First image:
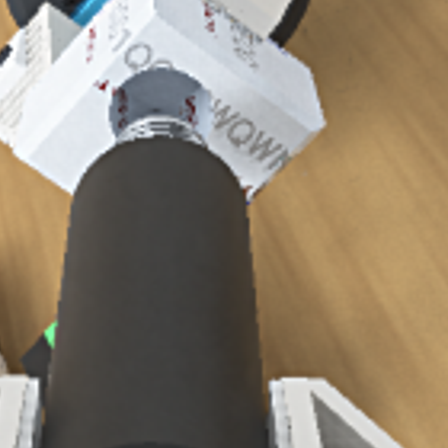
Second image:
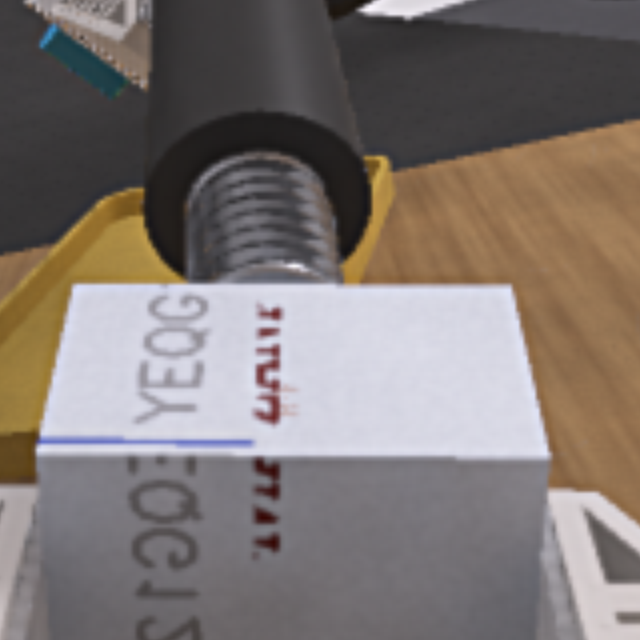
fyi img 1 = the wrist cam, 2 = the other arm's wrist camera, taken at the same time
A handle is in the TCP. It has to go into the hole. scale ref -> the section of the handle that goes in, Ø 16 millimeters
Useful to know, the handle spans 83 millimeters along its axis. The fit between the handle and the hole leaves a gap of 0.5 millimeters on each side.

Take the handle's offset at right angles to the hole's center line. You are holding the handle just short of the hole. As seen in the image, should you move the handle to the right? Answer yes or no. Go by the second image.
No
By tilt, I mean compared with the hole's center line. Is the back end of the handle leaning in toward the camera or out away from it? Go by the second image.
toward
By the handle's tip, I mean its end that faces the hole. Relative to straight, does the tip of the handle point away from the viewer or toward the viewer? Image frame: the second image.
away
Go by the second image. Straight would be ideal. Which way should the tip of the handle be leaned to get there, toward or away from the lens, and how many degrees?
Toward the lens, 4.7°
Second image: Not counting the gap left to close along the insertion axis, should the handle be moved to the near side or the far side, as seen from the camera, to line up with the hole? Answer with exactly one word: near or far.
near
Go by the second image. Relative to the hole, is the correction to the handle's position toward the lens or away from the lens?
Toward the lens
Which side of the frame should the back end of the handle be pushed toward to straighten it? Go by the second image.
Right
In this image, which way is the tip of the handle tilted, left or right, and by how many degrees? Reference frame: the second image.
Right, 4.8 degrees
